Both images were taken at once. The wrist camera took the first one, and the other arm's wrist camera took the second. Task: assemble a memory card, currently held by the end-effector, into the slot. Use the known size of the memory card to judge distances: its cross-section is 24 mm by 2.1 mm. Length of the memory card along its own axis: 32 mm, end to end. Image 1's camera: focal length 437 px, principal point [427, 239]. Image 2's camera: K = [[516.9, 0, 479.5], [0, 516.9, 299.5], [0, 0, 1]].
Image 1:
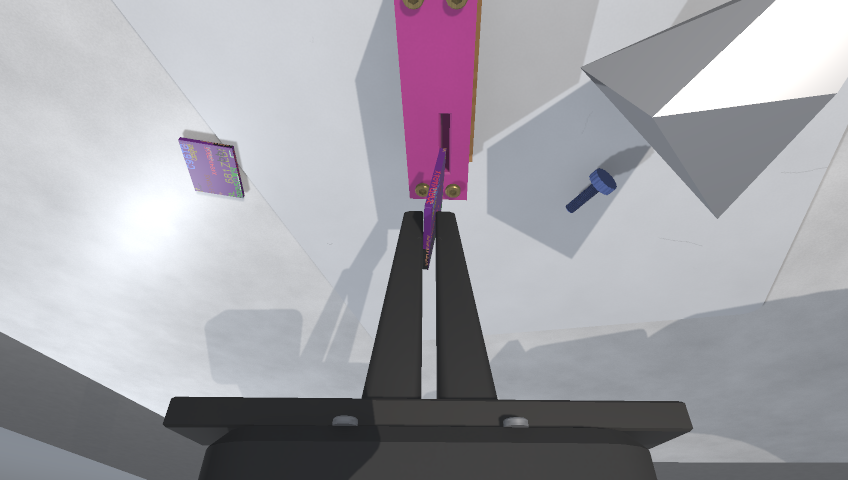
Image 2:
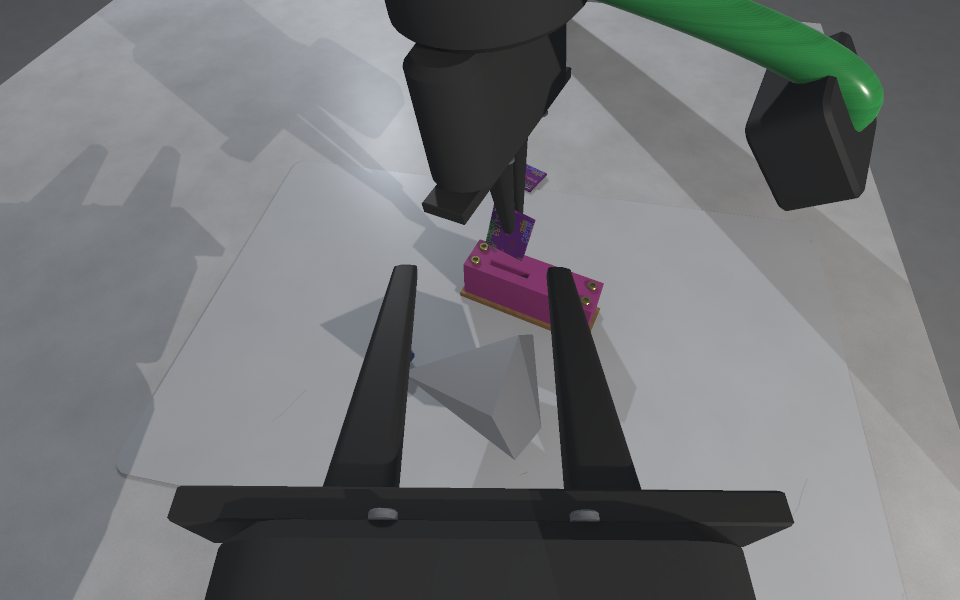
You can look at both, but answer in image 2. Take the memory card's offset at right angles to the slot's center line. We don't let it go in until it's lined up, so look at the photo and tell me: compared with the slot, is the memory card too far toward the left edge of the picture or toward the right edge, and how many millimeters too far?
Toward the left edge, 3.4 mm

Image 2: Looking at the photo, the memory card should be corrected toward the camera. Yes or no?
Yes

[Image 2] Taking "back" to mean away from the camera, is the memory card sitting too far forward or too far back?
too far back

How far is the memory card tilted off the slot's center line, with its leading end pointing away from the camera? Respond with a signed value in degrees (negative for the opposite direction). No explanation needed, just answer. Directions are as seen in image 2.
-1.6

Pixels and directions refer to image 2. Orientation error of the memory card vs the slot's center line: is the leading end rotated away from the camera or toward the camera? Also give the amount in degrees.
1.6 deg toward

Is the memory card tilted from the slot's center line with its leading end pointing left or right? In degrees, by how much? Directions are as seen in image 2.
8.5 deg left

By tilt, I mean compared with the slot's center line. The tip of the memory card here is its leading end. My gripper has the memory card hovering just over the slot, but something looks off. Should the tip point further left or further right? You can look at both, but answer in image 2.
Further right.

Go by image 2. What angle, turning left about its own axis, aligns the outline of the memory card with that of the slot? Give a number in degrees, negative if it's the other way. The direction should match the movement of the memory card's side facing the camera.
-3.2

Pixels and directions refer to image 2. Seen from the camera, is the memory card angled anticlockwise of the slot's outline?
No
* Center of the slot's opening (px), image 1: [445, 145]
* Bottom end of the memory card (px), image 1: [440, 179]
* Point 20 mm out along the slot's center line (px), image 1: [442, 183]
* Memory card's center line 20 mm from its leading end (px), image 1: [432, 215]
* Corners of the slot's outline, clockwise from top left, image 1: [440, 114], [449, 114], [449, 173], [440, 173]
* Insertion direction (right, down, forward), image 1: [0.07, -0.75, 0.66]
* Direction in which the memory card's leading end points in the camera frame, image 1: [0.15, -0.65, 0.74]
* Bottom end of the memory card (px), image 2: [504, 251]
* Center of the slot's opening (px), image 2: [508, 268]
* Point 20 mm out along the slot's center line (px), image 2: [510, 246]
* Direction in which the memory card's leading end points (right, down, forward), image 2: [-0.14, 0.59, 0.79]
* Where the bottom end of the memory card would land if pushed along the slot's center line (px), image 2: [503, 265]
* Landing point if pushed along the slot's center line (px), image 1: [442, 154]
